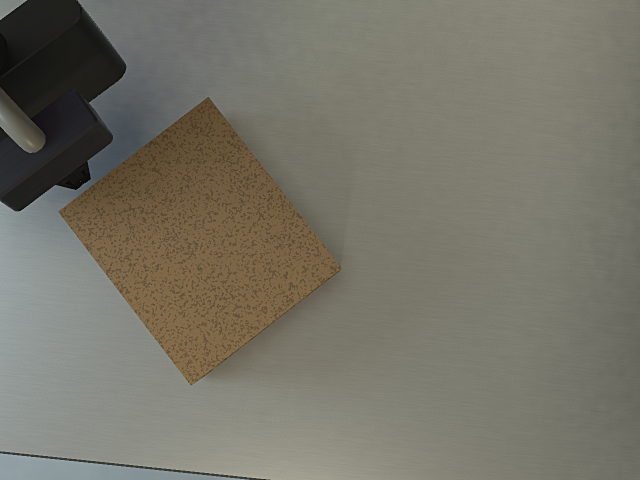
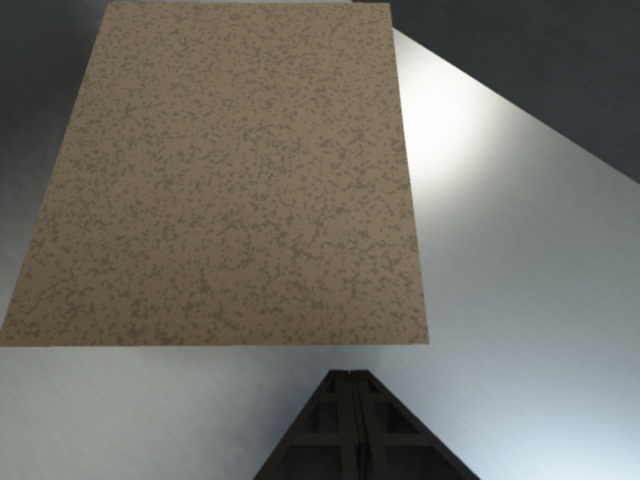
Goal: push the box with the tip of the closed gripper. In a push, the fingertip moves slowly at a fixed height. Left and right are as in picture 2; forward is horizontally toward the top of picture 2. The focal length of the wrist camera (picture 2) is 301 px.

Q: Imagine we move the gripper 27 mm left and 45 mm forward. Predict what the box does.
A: It slides along with almost no turn.
